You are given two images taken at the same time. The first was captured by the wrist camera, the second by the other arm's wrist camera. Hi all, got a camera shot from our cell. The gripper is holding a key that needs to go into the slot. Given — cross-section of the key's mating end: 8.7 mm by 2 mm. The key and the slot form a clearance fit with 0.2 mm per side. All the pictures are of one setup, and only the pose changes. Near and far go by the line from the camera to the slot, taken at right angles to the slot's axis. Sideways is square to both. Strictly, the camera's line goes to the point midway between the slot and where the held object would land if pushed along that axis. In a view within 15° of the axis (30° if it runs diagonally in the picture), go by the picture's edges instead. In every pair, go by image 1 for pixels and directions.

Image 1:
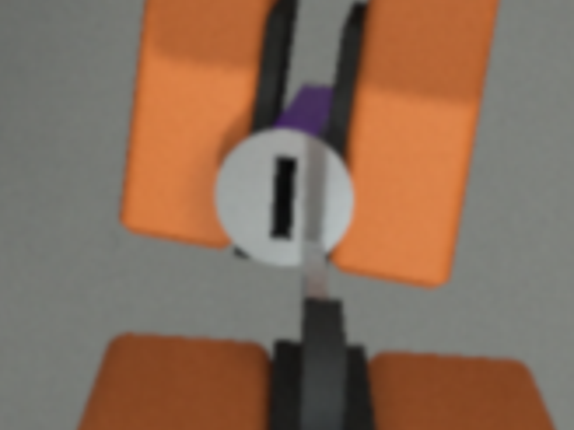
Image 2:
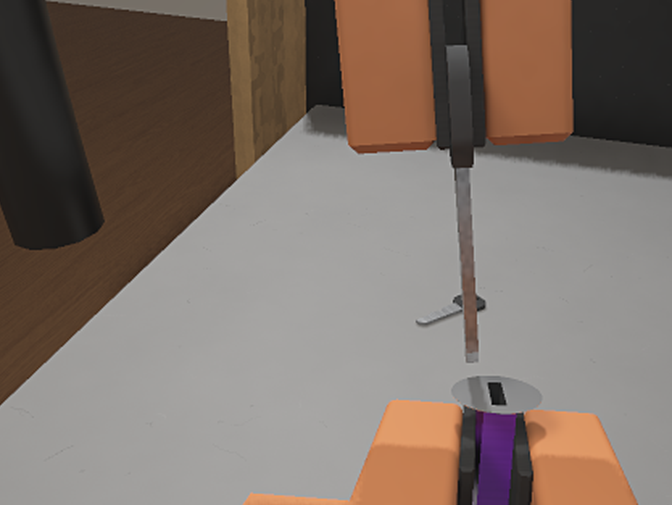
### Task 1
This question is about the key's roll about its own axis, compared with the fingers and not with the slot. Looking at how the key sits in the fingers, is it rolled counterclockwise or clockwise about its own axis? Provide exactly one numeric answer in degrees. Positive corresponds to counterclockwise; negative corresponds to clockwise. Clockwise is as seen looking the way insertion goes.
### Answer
0

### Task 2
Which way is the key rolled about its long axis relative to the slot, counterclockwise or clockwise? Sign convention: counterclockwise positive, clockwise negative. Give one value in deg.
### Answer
0

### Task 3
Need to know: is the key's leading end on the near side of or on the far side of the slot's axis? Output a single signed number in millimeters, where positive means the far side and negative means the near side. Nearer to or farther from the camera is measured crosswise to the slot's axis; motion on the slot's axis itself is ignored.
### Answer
5.5

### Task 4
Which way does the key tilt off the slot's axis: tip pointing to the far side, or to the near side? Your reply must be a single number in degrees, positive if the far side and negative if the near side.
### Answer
4

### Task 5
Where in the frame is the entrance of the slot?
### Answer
(283, 198)

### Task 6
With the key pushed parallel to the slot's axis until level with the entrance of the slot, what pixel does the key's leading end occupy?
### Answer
(314, 267)

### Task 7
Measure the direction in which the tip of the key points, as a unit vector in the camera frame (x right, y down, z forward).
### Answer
[0.03, -0.13, 0.99]

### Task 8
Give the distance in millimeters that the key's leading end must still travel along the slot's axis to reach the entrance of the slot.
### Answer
2.8 mm

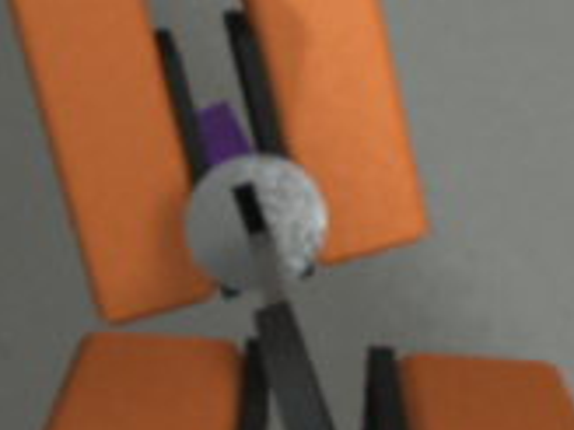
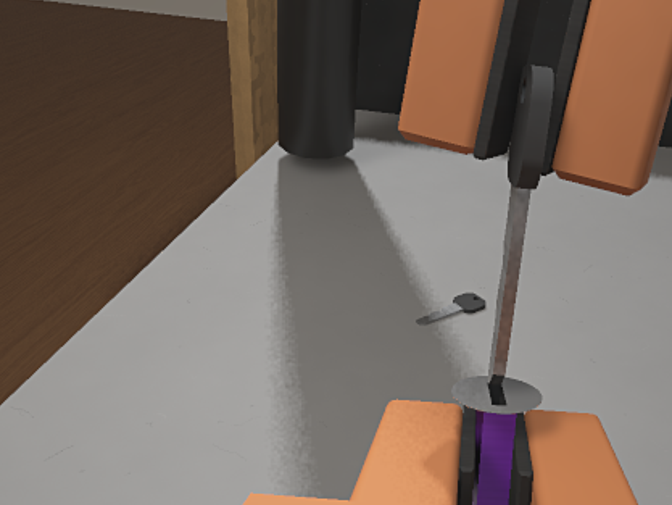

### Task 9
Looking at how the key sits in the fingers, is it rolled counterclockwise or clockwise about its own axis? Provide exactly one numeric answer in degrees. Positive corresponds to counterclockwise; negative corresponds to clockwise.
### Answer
22

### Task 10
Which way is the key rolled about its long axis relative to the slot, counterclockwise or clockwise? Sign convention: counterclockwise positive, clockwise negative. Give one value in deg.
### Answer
0

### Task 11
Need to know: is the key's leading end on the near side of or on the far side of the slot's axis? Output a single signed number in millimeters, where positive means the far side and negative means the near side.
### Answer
4.5

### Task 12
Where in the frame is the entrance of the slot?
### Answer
(255, 223)

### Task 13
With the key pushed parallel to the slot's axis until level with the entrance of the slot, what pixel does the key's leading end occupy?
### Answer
(269, 262)

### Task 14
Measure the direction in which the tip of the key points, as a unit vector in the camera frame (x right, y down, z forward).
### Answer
[-0.07, -0.16, 0.98]

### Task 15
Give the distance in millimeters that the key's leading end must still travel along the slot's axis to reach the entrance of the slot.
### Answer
0.2 mm

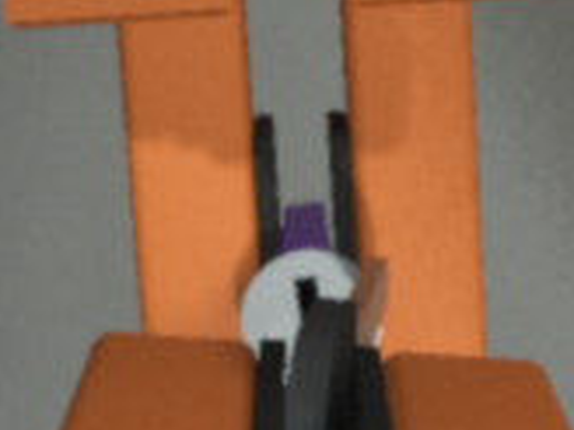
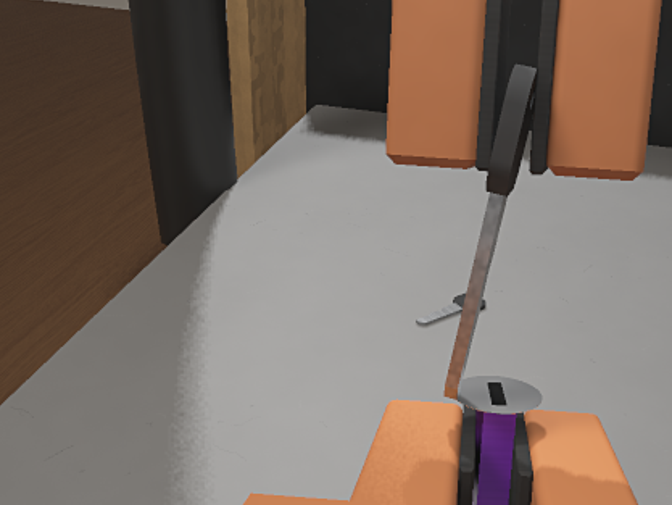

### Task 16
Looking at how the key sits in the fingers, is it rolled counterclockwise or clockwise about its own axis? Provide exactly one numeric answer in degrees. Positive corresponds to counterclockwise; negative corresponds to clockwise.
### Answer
0

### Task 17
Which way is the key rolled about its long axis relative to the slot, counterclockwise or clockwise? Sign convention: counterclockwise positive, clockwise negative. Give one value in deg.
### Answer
-12

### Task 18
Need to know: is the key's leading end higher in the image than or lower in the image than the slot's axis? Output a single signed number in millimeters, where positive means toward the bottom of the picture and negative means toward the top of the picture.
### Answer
-3.2

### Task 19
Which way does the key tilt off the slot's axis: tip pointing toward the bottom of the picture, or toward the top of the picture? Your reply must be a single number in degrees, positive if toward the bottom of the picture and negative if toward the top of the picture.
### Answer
-1

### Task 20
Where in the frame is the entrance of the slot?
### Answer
(311, 319)

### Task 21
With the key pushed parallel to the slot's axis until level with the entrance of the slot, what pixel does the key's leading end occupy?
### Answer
(378, 290)

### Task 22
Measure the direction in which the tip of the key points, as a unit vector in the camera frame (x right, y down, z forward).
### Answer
[0.19, -0.09, 0.98]

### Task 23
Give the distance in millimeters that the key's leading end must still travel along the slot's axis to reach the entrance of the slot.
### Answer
0.3 mm

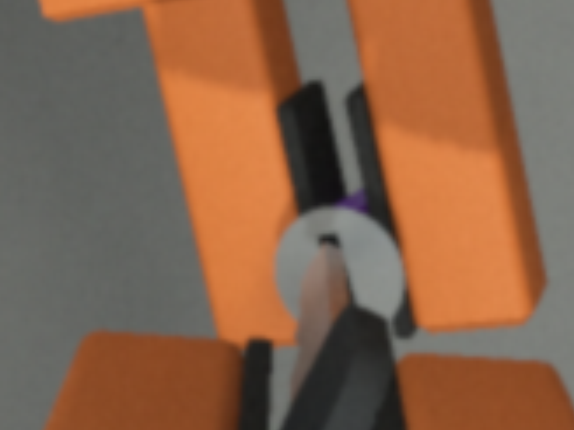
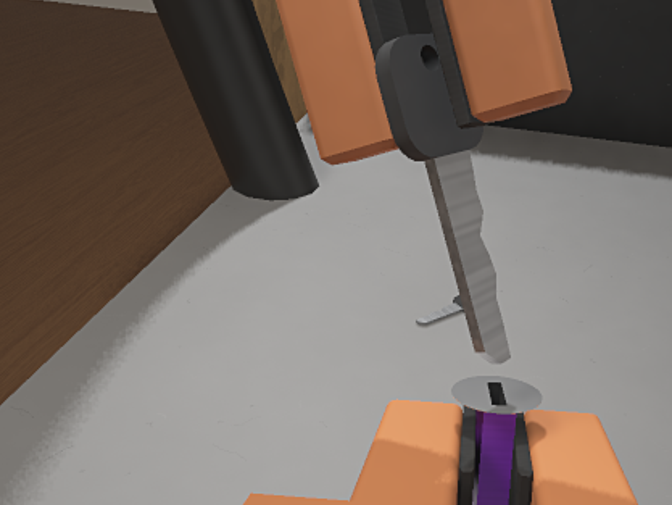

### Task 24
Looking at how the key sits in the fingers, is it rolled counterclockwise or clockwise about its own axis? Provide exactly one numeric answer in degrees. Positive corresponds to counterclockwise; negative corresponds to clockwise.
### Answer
-22

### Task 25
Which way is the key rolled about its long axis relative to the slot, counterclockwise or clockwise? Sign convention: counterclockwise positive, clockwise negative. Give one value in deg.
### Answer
-42

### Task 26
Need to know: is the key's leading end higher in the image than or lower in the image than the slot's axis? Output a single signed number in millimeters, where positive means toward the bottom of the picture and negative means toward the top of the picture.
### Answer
-1.4

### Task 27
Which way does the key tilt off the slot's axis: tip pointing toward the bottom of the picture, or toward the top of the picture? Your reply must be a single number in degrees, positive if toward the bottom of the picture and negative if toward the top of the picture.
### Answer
-1

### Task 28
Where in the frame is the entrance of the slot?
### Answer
(338, 274)

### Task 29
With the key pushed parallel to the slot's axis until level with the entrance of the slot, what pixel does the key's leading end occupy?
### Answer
(333, 261)

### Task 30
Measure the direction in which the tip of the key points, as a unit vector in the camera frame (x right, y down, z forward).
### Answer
[0.03, -0.13, 0.99]

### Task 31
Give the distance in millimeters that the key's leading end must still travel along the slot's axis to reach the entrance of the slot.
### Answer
6.2 mm
